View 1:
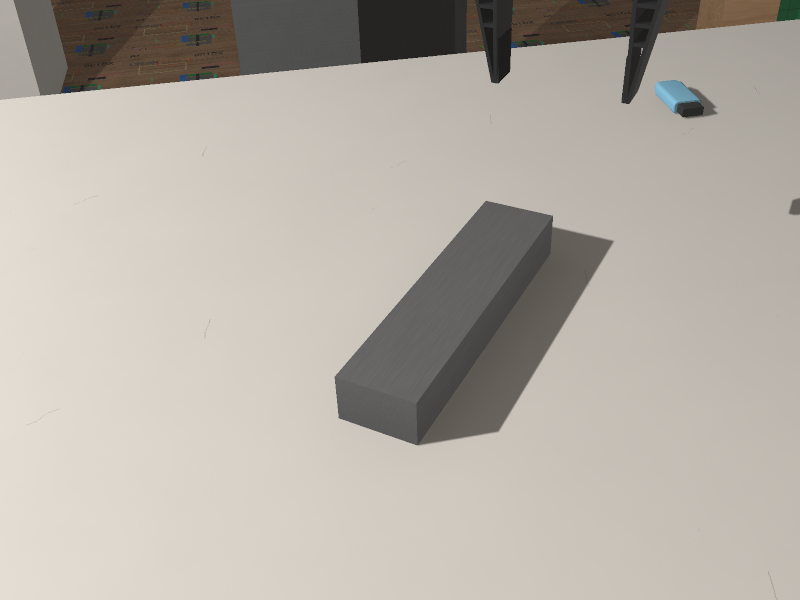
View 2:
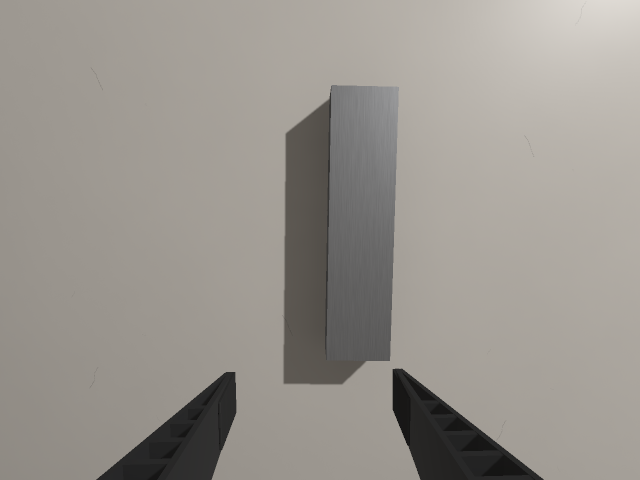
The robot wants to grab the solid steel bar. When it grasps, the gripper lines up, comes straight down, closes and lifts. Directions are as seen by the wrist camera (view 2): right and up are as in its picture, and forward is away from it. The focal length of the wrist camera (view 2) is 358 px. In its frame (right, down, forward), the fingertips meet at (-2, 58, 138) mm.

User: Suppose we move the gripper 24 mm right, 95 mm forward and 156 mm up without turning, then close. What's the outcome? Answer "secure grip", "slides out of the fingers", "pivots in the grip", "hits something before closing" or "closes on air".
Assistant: pivots in the grip
